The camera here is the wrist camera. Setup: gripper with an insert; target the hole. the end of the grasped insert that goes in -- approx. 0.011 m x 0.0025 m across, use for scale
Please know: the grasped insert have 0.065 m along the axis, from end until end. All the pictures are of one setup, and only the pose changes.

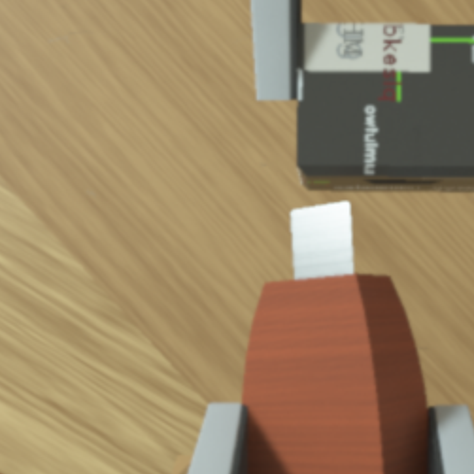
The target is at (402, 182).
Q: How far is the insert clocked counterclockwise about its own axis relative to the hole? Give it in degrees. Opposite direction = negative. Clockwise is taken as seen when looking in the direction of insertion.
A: 31
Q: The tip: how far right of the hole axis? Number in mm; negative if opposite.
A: -12.7
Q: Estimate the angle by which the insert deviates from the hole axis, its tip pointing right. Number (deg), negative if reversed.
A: -4
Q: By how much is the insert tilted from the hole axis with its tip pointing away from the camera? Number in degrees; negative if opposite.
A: 0

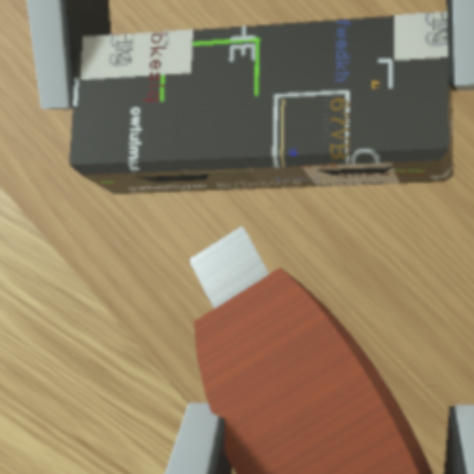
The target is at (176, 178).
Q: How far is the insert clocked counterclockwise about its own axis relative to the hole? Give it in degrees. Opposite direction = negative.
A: 3
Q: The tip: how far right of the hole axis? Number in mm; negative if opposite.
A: 7.5
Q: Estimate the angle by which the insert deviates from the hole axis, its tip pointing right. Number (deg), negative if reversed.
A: -27
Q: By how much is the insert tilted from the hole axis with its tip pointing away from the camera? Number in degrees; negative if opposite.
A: 17

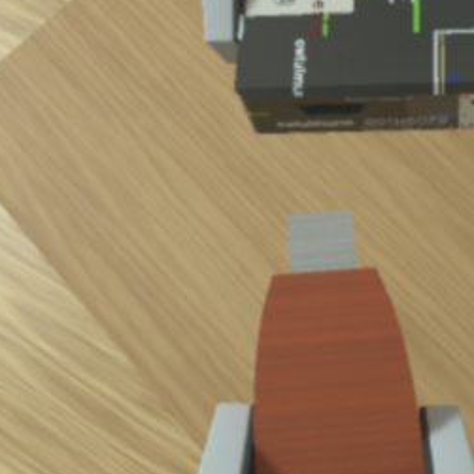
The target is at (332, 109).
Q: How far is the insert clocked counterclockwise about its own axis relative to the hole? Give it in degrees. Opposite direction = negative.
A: -6
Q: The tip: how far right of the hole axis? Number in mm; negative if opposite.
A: -1.6
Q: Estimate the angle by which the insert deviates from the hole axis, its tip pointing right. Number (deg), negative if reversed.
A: -6
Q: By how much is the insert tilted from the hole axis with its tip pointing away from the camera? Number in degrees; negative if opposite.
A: -2

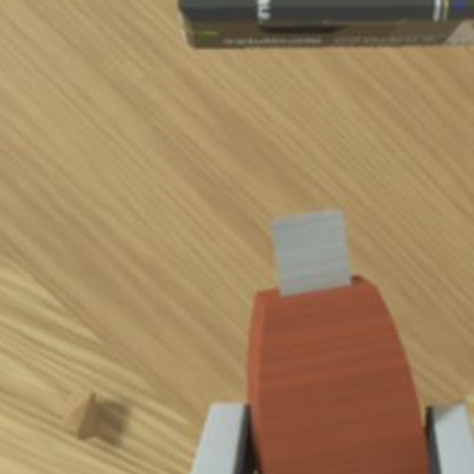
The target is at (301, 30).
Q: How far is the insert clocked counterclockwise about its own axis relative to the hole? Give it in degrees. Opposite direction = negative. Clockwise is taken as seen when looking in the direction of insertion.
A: -5
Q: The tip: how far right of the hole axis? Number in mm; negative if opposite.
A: -0.8
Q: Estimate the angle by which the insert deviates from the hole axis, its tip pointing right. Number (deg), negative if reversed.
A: -5
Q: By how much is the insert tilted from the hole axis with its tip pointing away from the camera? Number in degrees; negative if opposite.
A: -11
